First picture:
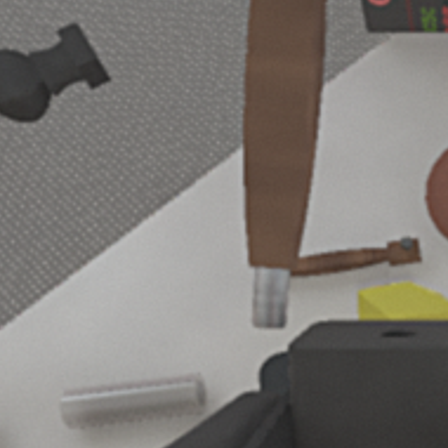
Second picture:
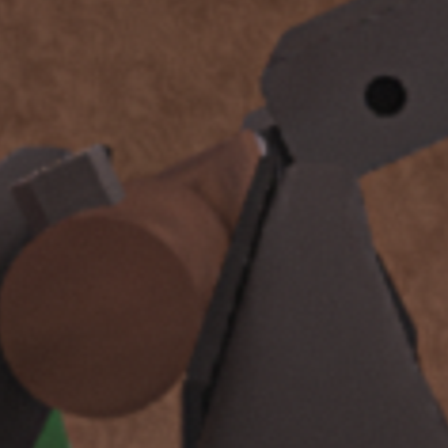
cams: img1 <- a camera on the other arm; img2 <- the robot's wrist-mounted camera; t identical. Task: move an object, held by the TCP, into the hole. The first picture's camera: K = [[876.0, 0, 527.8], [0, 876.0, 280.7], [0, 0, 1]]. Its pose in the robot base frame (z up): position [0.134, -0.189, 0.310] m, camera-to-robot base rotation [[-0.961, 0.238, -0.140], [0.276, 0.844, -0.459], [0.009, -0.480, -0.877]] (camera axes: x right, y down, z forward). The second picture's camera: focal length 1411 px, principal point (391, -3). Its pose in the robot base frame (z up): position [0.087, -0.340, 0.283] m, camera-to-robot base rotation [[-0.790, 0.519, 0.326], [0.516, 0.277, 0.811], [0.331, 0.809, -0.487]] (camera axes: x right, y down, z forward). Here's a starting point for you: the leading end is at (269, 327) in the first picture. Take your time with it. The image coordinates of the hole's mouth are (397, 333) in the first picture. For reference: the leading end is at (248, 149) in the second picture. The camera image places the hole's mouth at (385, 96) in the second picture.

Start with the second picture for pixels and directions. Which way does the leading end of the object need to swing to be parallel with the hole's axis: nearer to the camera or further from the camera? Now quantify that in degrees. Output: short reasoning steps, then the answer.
Leading end at (248, 149)
50 mm back along its center line: (150, 259)
If it were straight, that would be at (146, 383)
The difference has a component of 116.2 px nearer to the camera
At about 15.89 px/mm, that's 116.2 / 15.89 = 7.3 mm
Its tail end leans asin(7.3 / 50) = 8° that way, so its leading end points further from the camera
Final answer: nearer, 8°

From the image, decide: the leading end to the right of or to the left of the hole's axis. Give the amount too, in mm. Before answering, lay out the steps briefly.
Leading end at (248, 149), hole at (385, 96)
Gap along the axis ≈ 0.4 mm
Pushed straight in, it lands at (249, 148)
Its miss has a component of 116.5 px to the left
Scale that way ≈ 10.62 px/mm
Offset = 116.5 / 10.62 = 11.0 mm
Final answer: left, 11.0 mm

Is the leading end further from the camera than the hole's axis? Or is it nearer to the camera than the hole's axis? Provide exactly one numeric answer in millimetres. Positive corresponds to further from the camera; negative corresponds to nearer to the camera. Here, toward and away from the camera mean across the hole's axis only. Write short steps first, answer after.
The second picture: leading end at (248, 149), hole at (385, 96)
The first picture: leading end at (269, 327), hole at (397, 333)
Let g be the gap along the axis, d the offset away from the second picture's camera, and s the offset to the right in the second picture
s ≈ -11.0 mm
In the second picture it looks 6.4 mm out along the axis: 0.24 g + 0.96 d + 0.17 s = 6.4
In the first picture it looks 1.0 mm out along the axis: 0.98 g - 0.14 d - 0.16 s = 1.0
Solving: g = 0.4 mm, d = 8.5 mm
Final answer: 8.5
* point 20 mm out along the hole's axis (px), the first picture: (393, 141)
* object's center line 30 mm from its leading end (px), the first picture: (287, 45)
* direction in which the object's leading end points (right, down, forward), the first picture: [-0.07, 1.00, 0.02]
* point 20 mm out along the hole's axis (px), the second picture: (378, 156)
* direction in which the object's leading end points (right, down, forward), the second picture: [0.01, -0.02, 1.00]
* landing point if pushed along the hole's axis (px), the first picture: (269, 331)

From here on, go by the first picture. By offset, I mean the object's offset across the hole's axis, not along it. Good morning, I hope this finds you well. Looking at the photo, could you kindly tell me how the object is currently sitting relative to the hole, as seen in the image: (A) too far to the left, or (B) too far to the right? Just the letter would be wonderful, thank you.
A

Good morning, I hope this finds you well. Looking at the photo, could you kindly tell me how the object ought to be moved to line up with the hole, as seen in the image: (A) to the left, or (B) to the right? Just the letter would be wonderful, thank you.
B
